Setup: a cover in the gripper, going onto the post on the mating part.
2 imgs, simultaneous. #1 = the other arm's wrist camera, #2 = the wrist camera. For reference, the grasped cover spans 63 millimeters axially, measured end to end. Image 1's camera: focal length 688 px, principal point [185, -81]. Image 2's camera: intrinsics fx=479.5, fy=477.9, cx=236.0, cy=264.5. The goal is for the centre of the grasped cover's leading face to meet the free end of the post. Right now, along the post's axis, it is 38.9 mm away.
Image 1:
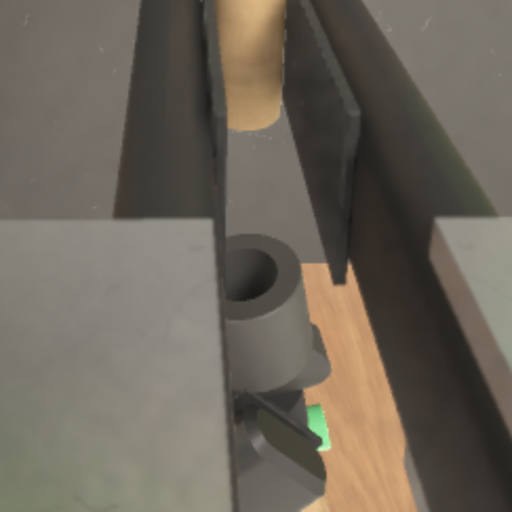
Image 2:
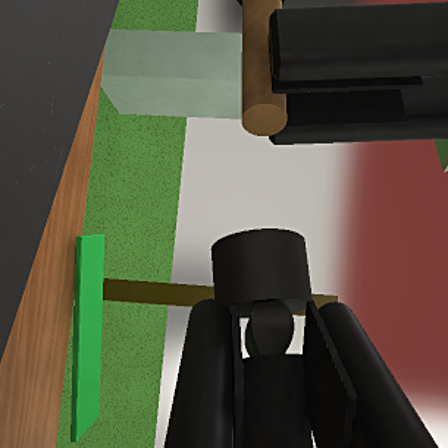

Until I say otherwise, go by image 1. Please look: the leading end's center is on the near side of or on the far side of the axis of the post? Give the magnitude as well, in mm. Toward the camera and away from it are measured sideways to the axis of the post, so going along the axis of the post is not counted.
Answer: far side, 2.1 mm
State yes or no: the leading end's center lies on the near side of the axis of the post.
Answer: no
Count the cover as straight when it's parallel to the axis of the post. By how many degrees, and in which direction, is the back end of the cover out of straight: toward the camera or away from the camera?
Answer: 4°, toward the camera
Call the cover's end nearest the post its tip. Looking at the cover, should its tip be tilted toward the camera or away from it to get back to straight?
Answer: toward
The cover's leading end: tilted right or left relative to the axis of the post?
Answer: left
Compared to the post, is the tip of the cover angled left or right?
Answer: Left.
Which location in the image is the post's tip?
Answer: [243, 108]
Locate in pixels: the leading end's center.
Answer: [242, 273]
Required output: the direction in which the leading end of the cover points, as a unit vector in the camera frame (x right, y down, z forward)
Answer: [-0.18, -0.95, -0.24]
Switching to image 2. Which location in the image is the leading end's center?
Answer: [257, 244]
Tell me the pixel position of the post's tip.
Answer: [264, 120]
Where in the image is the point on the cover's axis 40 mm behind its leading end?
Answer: [274, 415]
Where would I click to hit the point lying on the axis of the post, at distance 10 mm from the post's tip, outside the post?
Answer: [264, 148]
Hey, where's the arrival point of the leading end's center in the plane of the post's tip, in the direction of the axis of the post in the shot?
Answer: [256, 124]
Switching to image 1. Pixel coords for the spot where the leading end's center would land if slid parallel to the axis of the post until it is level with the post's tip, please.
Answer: [249, 101]
